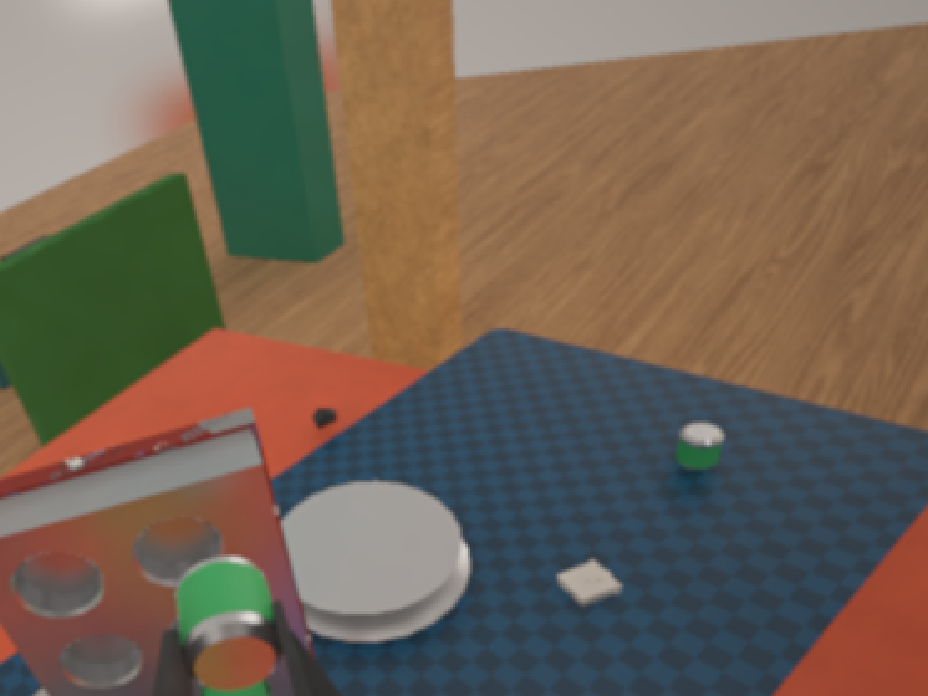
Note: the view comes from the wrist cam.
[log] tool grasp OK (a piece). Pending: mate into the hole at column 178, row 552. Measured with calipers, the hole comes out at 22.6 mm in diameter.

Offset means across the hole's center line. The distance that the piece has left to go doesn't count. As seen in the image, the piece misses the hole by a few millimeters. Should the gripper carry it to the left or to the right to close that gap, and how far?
To the left, 8.6 mm

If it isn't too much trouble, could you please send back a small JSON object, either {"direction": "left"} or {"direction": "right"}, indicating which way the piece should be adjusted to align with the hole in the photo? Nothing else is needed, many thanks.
{"direction": "left"}

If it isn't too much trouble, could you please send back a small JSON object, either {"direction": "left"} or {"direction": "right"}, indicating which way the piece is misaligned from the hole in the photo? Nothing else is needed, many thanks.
{"direction": "right"}

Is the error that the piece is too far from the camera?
No

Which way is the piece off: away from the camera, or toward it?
toward
